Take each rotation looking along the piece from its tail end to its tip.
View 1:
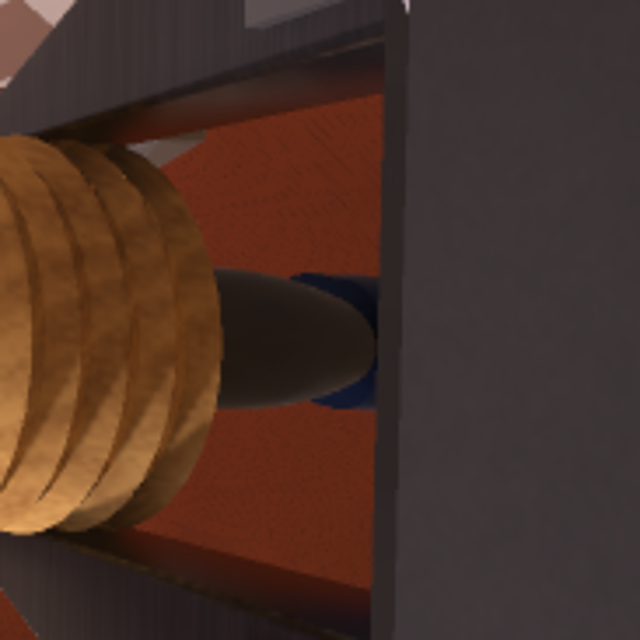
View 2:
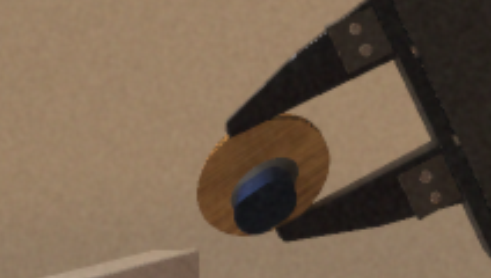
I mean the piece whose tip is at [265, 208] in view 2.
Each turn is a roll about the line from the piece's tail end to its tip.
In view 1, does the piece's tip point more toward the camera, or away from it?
Away
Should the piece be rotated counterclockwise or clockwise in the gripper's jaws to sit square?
Counterclockwise
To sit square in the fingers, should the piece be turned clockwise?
No
